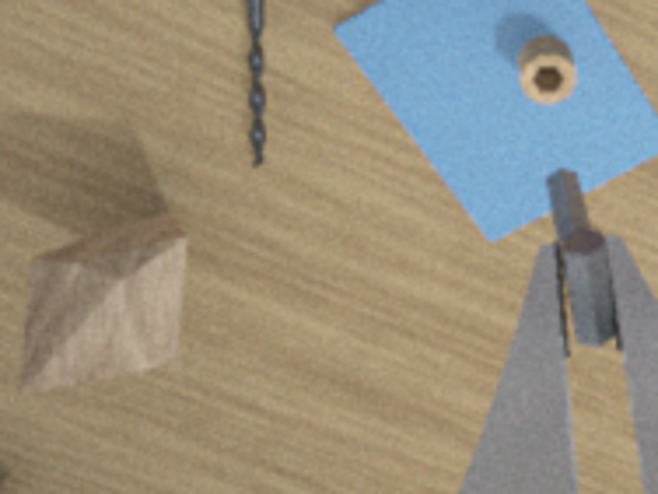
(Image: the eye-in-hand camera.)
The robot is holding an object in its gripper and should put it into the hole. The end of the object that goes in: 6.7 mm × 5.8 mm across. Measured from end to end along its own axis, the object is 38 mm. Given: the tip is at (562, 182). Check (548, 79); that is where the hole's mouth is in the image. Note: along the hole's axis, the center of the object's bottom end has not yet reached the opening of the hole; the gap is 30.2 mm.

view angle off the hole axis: 29.2°
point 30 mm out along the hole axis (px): (558, 160)
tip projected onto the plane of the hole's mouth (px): (551, 97)
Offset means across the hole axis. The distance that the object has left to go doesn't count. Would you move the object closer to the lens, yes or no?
Yes
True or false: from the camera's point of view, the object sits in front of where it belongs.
False
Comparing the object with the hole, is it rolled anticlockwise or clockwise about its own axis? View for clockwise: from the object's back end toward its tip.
clockwise
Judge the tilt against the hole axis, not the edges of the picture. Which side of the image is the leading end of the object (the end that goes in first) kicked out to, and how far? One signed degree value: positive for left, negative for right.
3.1°
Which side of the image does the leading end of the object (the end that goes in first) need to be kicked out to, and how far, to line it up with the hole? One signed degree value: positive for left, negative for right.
-3.1°
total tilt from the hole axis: 4.2°
